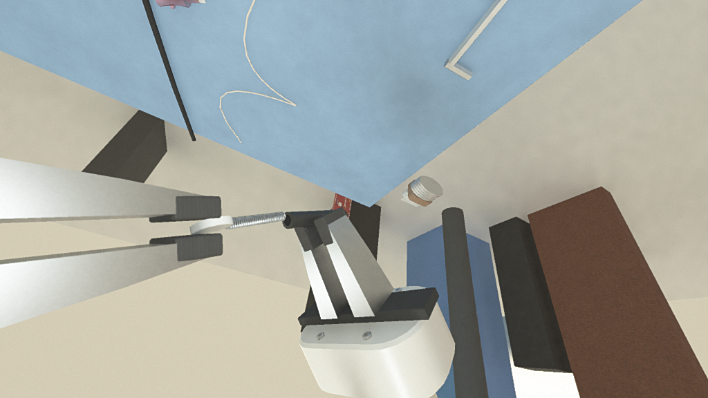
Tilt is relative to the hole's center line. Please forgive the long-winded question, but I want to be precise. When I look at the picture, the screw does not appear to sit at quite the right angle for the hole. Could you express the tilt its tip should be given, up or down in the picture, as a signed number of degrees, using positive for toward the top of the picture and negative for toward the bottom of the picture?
-4°
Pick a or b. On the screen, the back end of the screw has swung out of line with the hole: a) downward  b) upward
a
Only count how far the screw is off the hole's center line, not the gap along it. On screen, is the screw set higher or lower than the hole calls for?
higher
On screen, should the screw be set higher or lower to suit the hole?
lower
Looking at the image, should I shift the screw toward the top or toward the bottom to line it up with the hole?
Shift it toward the bottom of the image.
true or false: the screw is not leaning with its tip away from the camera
false
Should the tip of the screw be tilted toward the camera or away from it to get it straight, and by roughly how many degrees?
Toward the camera, 4°
